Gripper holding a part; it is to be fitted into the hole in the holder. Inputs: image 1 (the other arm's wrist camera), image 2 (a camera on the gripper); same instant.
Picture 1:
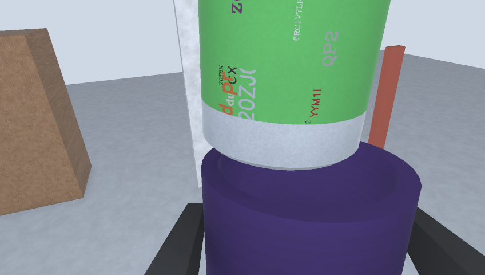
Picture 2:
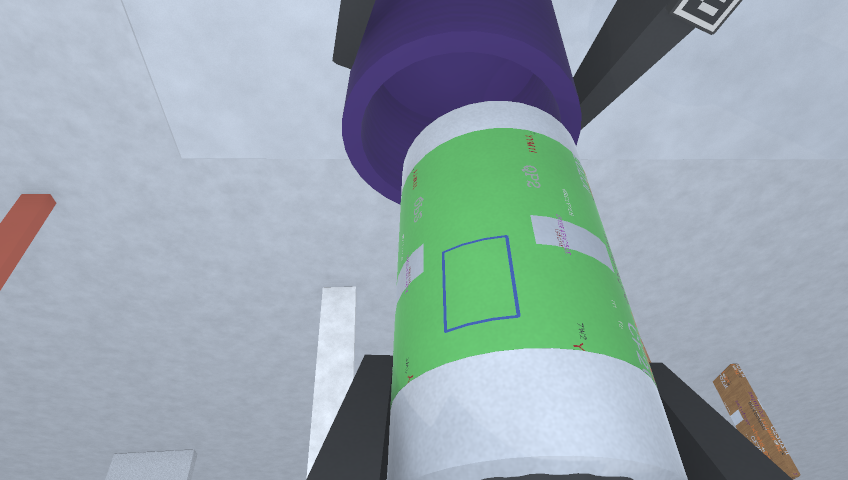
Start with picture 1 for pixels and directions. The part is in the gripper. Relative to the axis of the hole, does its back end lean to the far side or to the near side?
Near side
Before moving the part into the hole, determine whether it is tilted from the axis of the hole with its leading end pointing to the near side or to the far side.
Far side
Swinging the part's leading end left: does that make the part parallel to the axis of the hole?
No
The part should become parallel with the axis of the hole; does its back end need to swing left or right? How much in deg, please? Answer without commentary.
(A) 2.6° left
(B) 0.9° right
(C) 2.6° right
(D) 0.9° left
A
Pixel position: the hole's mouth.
(303, 161)
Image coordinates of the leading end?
(278, 134)
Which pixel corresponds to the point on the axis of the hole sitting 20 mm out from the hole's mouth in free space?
(307, 109)
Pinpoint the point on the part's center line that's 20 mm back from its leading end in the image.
(283, 80)
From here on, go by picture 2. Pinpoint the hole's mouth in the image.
(460, 141)
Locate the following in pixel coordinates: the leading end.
(488, 173)
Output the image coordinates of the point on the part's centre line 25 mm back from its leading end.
(496, 229)
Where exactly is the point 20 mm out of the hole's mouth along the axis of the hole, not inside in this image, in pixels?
(462, 185)
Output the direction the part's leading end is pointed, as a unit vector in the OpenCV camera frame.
[0.00, -0.74, 0.67]
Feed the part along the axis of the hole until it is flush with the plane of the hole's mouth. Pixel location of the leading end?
(486, 150)
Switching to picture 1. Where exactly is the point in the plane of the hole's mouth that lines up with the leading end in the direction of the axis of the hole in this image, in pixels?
(277, 160)
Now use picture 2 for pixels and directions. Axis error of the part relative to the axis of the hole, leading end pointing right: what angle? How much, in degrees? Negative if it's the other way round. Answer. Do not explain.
-1.3
